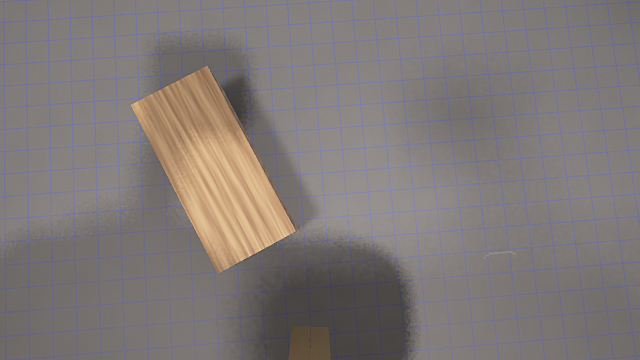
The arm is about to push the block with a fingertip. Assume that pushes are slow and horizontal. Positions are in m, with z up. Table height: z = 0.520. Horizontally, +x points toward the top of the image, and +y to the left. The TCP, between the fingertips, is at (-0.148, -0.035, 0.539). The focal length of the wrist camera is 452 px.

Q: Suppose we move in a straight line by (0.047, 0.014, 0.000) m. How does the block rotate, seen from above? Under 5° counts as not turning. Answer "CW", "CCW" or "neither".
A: CCW

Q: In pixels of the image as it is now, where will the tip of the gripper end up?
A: (267, 199)

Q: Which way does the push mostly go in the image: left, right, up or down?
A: up
